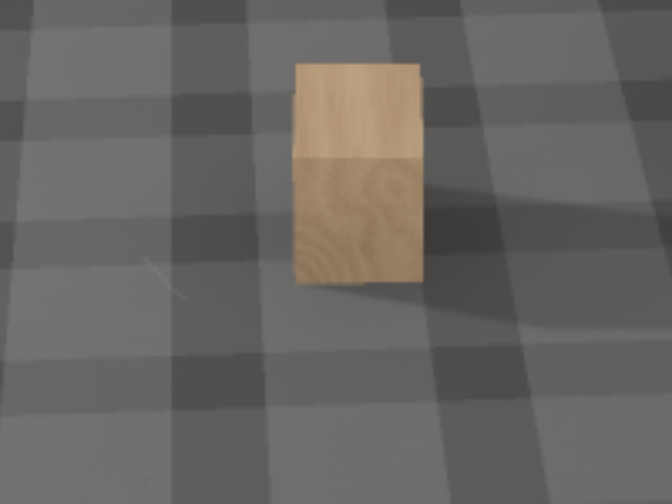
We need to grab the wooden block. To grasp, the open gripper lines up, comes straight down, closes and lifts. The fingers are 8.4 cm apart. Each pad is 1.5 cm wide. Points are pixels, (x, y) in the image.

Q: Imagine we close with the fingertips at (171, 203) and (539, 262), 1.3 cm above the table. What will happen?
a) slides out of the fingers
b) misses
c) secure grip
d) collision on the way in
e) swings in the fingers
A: c
